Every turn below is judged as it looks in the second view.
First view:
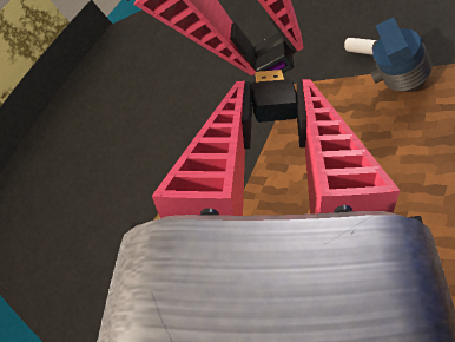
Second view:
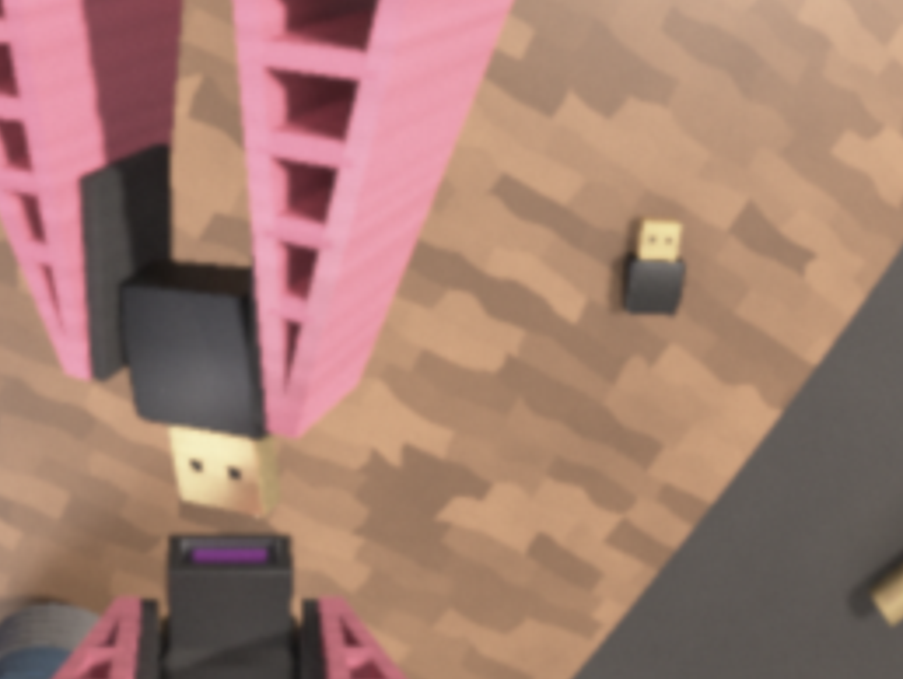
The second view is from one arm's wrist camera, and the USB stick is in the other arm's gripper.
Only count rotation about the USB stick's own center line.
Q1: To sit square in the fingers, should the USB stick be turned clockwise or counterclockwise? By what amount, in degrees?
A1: 0°
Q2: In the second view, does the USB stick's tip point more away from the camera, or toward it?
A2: Away
